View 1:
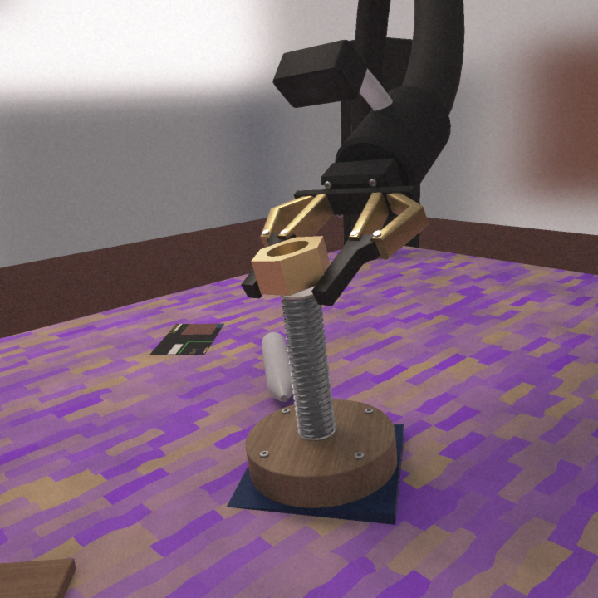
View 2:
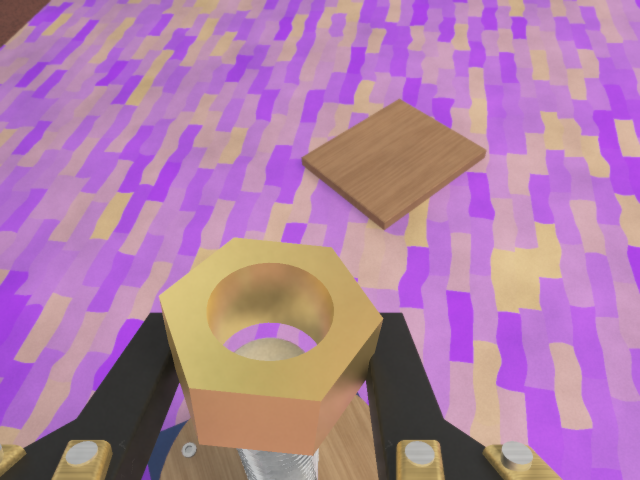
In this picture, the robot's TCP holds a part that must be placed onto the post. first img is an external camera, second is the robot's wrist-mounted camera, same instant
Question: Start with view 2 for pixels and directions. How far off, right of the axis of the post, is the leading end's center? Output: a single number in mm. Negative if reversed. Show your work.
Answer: Leading end at [270, 366], post at [267, 379]
Gap along the axis ≈ 6.1 mm
Pushed straight on, it lands at [272, 378]
Its miss has a component of 5.1 px right
Scale that way ≈ 4.34 px/mm
Offset = 5.1 / 4.34 = 1.2 mm
So: 1.2

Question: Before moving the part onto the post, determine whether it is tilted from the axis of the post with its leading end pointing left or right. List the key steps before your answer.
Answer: Leading end at [270, 366]
20 mm back along its center line: [271, 308]
If it were straight, that would be at [262, 319]
The difference has a component of 10.9 px right
At about 5.17 px/mm, that's 10.9 / 5.17 = 2.1 mm
Its back end leans asin(2.1 / 20) = 6° that way, so its leading end points left
So: left

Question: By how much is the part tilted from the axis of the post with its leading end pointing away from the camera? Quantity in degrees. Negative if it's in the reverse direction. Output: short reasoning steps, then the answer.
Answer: Leading end at [270, 366]
20 mm back along its center line: [271, 308]
If it were straight, that would be at [262, 319]
The difference has a component of 9.7 px away from the camera
At about 4.35 px/mm, that's 9.7 / 4.35 = 2.2 mm
Its back end leans asin(2.2 / 20) = 6° that way, so its leading end points toward the camera
So: -6

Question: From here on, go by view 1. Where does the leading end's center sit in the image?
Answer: [296, 281]

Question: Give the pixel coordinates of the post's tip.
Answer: [300, 291]

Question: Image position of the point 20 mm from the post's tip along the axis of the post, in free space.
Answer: [295, 258]

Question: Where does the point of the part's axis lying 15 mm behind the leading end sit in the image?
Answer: [290, 257]

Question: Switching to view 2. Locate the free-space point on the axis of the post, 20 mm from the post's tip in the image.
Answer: [258, 336]

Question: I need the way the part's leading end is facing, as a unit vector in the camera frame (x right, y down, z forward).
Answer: [-0.08, 0.74, 0.66]

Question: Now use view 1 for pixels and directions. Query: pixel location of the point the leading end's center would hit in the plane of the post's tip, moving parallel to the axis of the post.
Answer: [298, 291]

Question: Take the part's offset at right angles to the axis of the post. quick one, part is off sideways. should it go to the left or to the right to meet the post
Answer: to the right

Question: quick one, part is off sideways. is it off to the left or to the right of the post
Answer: to the left
